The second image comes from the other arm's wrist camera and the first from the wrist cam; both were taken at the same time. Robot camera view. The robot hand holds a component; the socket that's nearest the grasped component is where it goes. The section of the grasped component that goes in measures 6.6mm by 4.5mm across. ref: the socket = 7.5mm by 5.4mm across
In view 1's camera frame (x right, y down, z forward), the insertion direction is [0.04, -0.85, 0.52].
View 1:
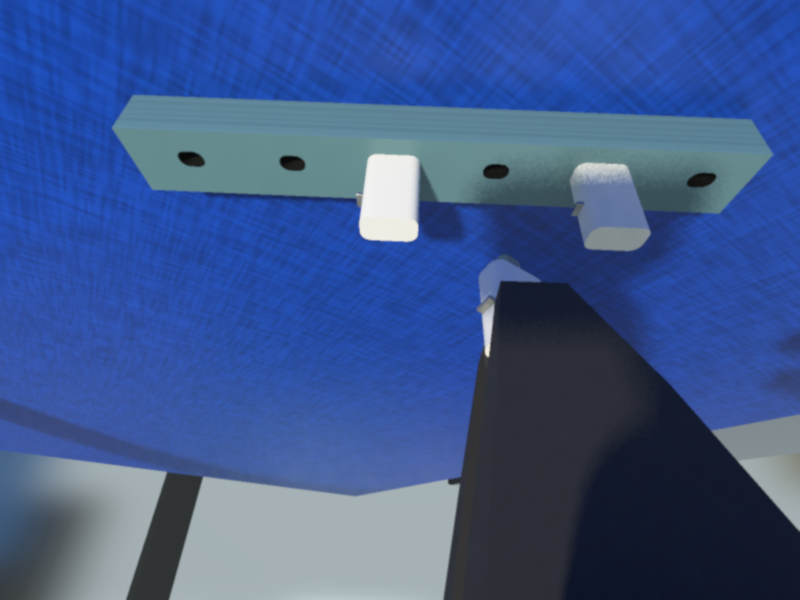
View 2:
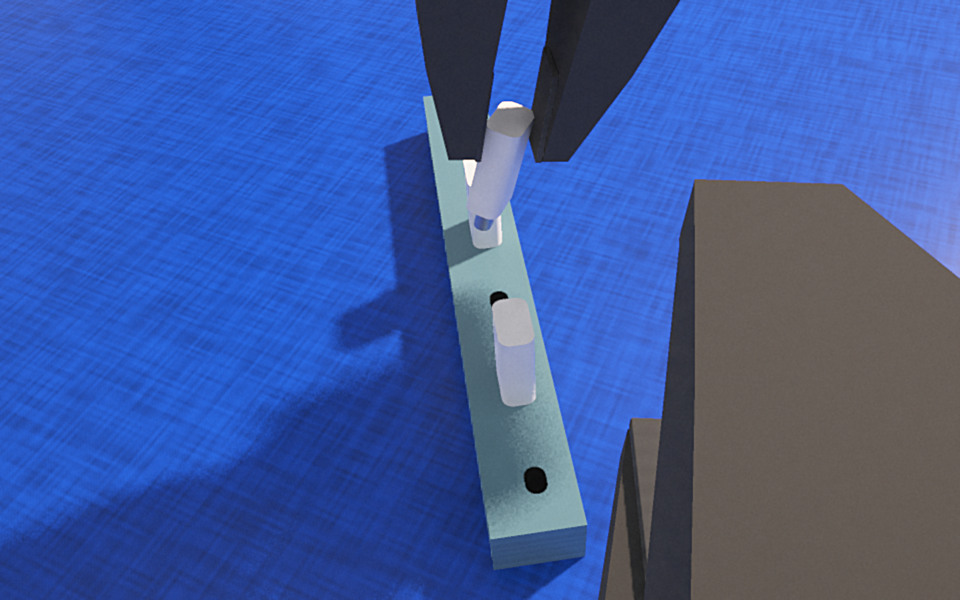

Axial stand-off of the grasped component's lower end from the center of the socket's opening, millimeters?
31 mm
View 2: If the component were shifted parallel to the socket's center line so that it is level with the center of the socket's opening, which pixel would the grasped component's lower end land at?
(489, 305)
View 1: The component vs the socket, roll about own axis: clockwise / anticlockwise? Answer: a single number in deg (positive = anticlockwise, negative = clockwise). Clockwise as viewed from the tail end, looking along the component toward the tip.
-28
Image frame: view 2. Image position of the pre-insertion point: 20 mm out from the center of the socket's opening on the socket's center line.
(496, 248)
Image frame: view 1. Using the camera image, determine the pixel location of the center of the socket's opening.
(495, 171)
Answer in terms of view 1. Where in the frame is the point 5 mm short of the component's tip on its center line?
(509, 275)
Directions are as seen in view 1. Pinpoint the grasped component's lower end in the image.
(506, 263)
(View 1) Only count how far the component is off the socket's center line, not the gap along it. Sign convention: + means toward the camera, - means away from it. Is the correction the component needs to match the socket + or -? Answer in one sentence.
The correction is +.
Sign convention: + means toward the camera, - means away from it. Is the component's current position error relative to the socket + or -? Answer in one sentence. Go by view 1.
The error is -.
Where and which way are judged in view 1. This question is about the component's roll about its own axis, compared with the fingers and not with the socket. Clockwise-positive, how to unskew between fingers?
-29°
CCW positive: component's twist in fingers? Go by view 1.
-29°
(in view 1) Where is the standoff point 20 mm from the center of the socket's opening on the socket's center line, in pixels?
(501, 223)
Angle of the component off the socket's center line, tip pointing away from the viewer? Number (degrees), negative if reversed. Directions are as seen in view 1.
16
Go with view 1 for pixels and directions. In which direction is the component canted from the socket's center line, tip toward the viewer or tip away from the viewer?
Away
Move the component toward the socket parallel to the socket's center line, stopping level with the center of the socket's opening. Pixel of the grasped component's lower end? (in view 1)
(498, 179)
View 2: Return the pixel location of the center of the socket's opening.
(499, 300)
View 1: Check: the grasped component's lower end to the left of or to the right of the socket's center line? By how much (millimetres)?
0 mm
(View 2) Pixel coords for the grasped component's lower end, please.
(483, 223)
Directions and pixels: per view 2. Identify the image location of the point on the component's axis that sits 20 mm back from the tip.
(500, 158)
